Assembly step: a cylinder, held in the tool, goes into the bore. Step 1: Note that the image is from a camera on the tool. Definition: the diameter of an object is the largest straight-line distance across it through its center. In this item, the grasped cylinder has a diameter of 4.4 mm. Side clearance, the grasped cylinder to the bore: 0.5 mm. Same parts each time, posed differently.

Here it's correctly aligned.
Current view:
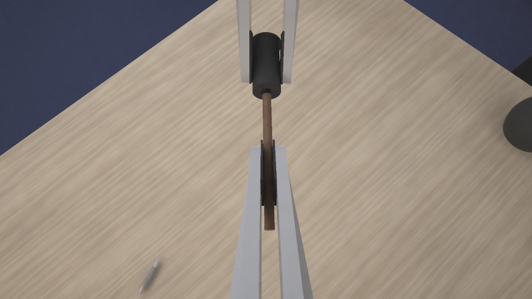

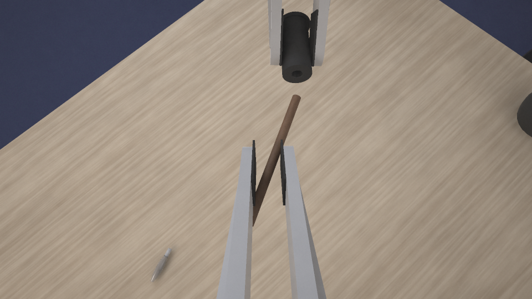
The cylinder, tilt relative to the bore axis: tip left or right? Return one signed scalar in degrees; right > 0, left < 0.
21
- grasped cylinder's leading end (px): [296, 97]
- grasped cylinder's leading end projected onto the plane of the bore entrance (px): [295, 82]

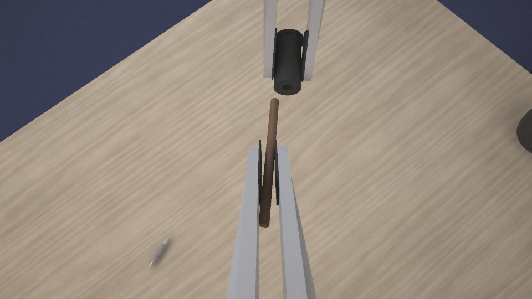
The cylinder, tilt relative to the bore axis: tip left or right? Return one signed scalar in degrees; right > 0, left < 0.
2
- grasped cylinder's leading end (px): [274, 100]
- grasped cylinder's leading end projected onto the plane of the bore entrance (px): [275, 88]

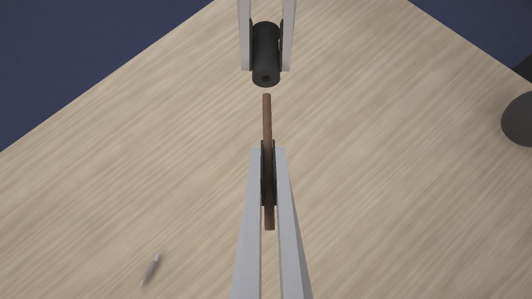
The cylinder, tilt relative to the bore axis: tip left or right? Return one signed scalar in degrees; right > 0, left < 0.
0
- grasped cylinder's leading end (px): [266, 95]
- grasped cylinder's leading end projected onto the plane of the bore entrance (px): [266, 79]

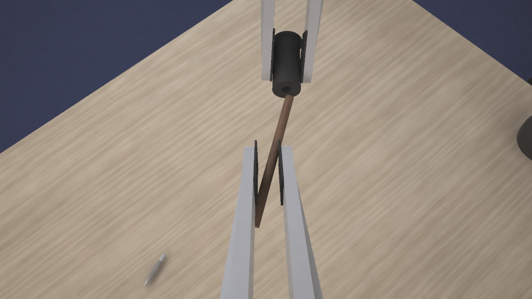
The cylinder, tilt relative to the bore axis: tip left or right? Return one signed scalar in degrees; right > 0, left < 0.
13
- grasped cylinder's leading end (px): [289, 97]
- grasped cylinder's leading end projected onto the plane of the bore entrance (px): [289, 90]

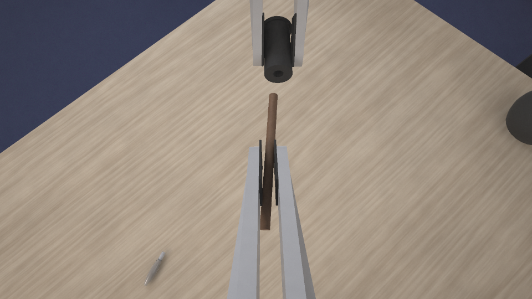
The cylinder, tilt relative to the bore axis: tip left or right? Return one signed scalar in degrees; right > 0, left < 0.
5
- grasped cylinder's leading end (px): [273, 95]
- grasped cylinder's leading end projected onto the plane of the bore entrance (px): [272, 76]

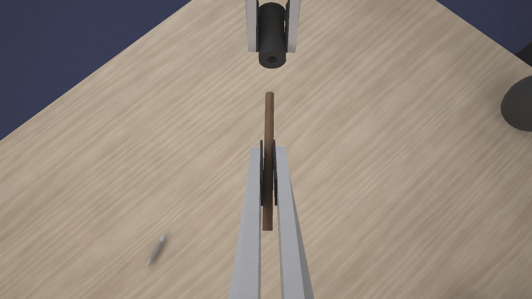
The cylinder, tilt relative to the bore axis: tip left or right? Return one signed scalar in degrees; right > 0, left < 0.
2
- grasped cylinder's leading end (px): [269, 93]
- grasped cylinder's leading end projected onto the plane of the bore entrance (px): [268, 58]

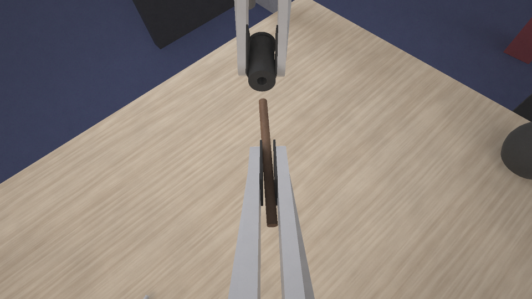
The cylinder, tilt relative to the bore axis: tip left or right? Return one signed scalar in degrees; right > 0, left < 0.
-3
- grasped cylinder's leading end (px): [262, 101]
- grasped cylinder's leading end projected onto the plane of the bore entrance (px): [262, 86]
